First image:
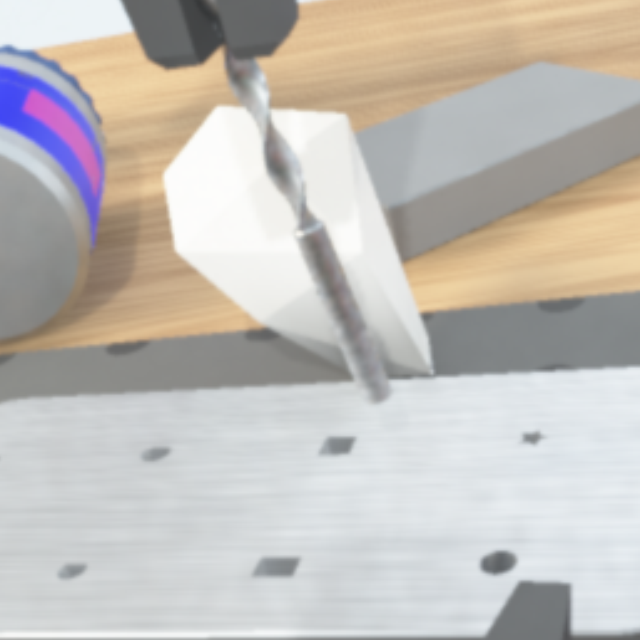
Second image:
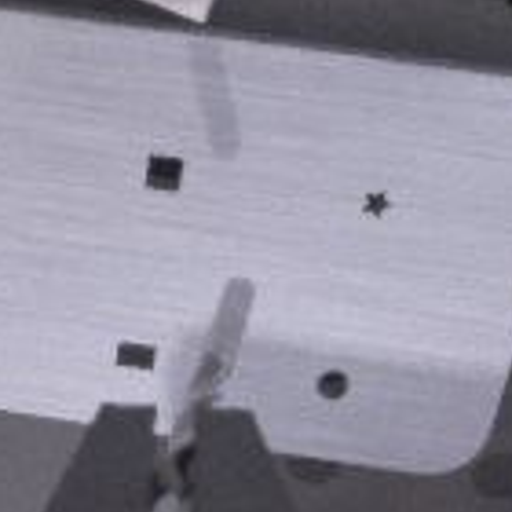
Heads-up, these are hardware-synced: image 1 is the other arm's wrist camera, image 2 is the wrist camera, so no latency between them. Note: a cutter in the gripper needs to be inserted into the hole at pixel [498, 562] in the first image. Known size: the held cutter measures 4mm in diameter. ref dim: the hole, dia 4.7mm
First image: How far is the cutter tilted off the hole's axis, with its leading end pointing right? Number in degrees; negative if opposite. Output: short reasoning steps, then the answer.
Leading end at x=379, y=398
30 mm back along its center line: x=287, y=179
If it were straight, that would be at x=322, y=173
The difference has a component of 35.5 px left
At about 8.74 px/mm, that's 35.5 / 8.74 = 4.1 mm
Its tail end leans asin(4.1 / 30) = 8° that way, so its leading end points right
So: 8
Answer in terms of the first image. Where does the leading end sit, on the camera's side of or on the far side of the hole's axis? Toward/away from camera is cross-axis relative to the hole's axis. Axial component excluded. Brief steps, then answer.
The first image: leading end at x=379, y=398, hole at x=498, y=562
The second image: leading end at x=240, y=289, hole at x=332, y=385
Let g be the gap along the axis, d the offset away from the first image's camera, and s the offset to the right in the first image
s ≈ -10.0 mm
In the first image it looks 24.0 mm out along the axis: 0.8 g + 0.6 d + 0.03 s = 24.0
In the second image it looks -14.1 mm out along the axis: 0.47 g - 0.88 d + 0.02 s = -14.1
Solving: g = 13.2 mm, d = 22.9 mm
So: Far side
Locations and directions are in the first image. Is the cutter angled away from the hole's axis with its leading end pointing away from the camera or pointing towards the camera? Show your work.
If it were straight, the cutter would be seen about 62° from end-on
It's seen about 65° from end-on
Its tail end leans 65 - 62 = 3° away from the camera, so its leading end points towards the camera
So: Towards
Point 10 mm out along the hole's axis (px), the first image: x=485, y=495
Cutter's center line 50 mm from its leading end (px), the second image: x=172, y=486
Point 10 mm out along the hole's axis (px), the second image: x=338, y=419
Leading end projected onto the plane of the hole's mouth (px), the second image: x=238, y=252
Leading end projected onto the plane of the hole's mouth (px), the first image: x=400, y=481
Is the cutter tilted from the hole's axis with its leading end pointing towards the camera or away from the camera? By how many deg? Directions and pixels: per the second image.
Away, 2°
